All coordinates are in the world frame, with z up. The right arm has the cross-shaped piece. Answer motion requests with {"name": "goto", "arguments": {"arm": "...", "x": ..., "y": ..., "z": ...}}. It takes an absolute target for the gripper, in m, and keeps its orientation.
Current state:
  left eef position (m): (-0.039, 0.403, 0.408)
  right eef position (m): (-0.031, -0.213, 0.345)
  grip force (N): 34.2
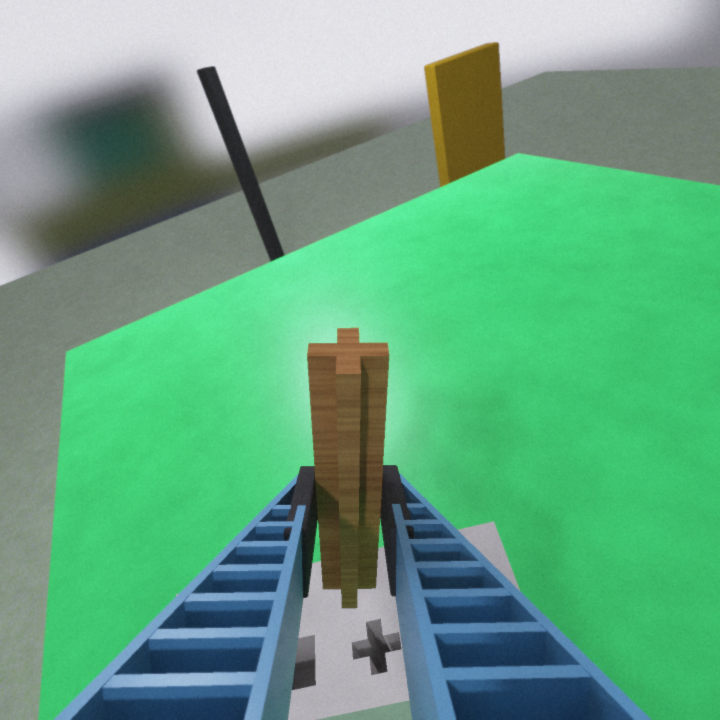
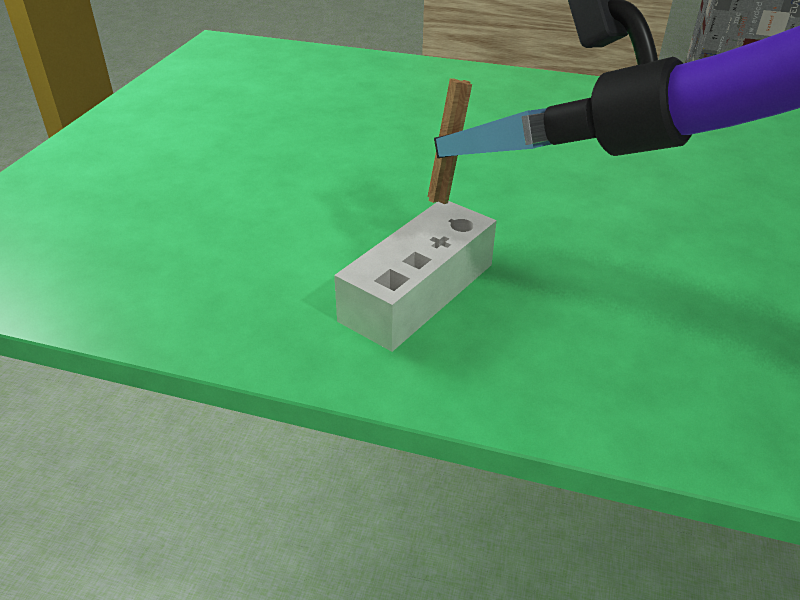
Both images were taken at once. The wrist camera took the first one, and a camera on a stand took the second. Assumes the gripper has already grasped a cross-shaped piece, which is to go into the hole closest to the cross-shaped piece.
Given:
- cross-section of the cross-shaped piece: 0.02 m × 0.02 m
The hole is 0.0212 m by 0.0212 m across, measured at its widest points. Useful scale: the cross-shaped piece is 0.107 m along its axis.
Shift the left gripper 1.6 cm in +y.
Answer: {"name": "goto", "arguments": {"arm": "left", "x": -0.039, "y": 0.419, "z": 0.408}}
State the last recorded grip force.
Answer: 34.2 N
